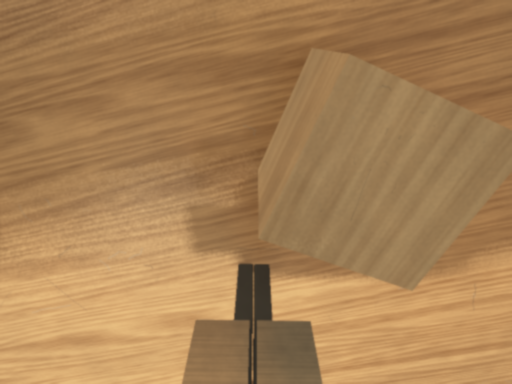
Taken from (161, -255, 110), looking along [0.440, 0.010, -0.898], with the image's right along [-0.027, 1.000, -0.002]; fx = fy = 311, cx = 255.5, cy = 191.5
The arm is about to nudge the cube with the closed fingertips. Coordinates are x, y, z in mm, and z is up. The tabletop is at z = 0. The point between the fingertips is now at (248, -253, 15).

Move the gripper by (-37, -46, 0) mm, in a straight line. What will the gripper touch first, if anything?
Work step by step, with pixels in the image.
Path of the gripper's tip: (253, 282) to (121, 197)
Height above the table: 15 mm to 15 mm
Nothing is in the way.
Answer: Nothing

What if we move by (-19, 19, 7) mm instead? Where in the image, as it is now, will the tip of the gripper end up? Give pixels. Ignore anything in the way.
(308, 256)

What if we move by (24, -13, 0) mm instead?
(220, 325)

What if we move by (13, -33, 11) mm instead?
(164, 329)
